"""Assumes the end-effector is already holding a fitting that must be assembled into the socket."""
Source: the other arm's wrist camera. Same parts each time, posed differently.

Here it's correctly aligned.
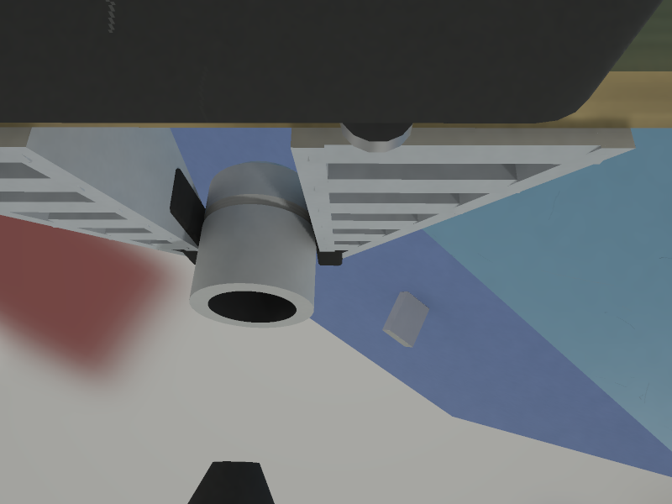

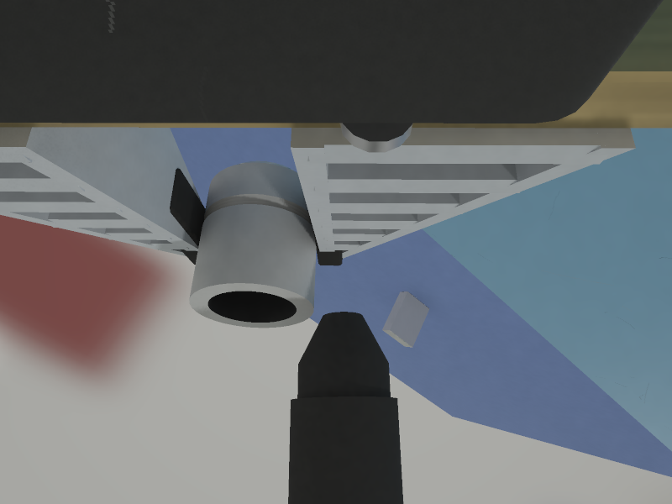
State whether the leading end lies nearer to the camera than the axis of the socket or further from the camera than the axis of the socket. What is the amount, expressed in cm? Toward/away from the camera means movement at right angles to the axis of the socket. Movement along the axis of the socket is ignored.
nearer, 0.21 cm
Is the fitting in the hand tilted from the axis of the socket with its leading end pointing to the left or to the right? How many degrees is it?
left, 2°

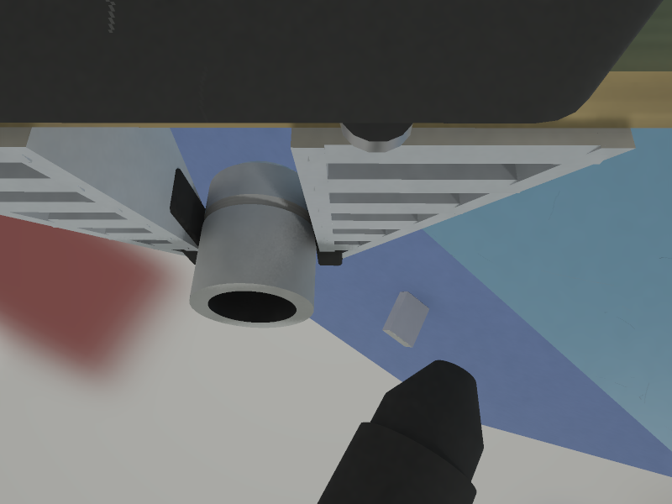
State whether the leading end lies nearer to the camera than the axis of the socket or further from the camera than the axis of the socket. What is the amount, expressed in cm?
nearer, 0.50 cm
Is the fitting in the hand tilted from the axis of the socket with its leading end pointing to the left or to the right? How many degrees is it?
right, 30°
